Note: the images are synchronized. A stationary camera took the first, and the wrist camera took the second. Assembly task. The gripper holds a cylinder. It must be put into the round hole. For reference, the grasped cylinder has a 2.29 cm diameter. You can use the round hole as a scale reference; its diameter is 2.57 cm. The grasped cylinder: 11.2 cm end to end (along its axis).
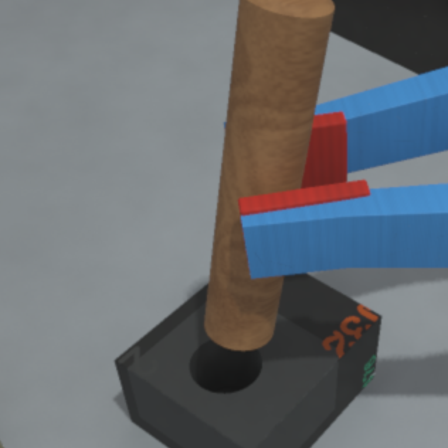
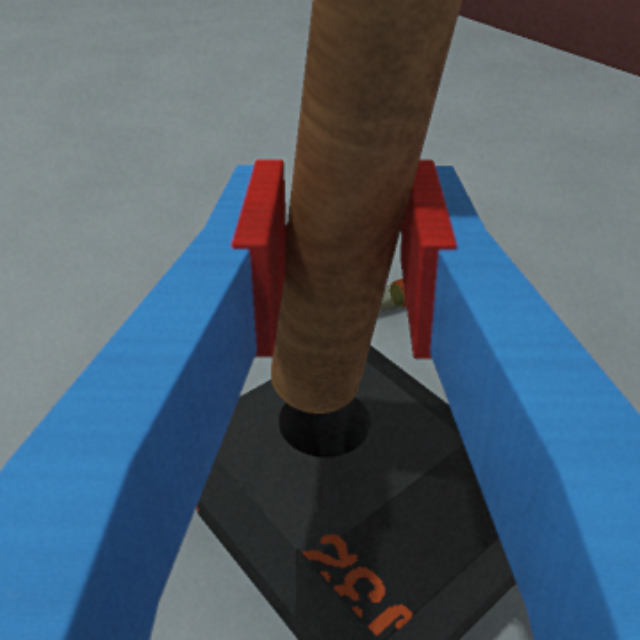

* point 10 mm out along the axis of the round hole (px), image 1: [224, 346]
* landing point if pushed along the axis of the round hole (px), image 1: [241, 368]
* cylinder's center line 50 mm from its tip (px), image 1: [257, 205]
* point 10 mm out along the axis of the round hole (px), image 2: [325, 394]
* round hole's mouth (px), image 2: [324, 420]
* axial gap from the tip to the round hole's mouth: 20.8 mm
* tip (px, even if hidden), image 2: [314, 379]
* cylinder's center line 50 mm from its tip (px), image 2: [341, 237]
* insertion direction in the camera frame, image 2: [-0.03, 0.83, 0.56]
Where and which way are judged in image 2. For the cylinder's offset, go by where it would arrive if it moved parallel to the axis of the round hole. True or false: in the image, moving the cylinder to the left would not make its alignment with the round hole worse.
False
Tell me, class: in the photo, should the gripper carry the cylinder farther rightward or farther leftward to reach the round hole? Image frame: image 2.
It should carry it farther rightward.
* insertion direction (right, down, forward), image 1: [-0.06, 0.65, 0.76]
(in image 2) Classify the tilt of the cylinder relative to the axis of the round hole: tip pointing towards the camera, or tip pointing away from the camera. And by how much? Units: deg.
away, 10°
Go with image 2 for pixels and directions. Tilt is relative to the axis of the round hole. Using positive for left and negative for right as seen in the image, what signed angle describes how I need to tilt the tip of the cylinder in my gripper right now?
-5°
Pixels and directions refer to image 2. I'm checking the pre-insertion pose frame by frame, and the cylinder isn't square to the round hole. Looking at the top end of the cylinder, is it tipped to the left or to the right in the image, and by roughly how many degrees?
To the right, about 5°
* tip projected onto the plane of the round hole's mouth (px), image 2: [313, 434]
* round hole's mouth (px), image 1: [226, 364]
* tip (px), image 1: [238, 330]
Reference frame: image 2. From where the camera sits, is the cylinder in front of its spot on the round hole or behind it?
in front
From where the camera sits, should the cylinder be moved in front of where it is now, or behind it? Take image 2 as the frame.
behind
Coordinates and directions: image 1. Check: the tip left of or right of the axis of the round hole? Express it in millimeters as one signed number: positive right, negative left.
+5.3
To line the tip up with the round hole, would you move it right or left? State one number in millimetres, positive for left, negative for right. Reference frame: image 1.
+5.3
